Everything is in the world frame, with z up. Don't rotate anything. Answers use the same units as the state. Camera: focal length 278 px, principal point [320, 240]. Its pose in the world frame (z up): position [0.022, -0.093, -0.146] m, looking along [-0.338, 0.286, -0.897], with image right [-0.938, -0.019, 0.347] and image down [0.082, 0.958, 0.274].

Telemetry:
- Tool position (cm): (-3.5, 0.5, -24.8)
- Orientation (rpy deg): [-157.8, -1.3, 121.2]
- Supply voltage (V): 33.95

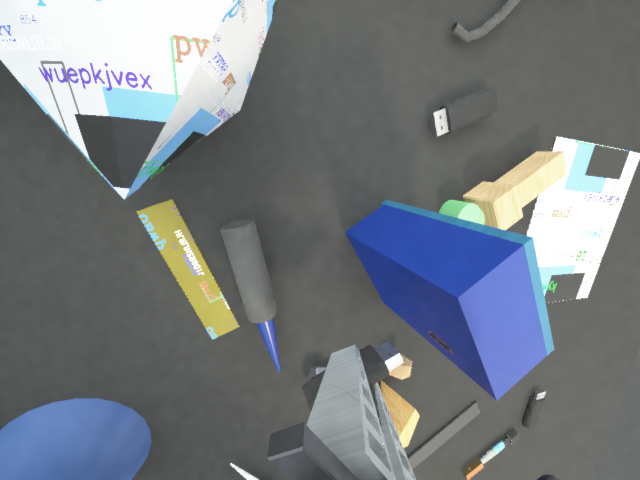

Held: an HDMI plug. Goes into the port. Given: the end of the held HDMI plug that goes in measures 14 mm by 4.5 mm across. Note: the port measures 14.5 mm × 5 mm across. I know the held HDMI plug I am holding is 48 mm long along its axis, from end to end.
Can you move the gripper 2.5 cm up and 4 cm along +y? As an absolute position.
(-3.5, 4.5, -22.3)
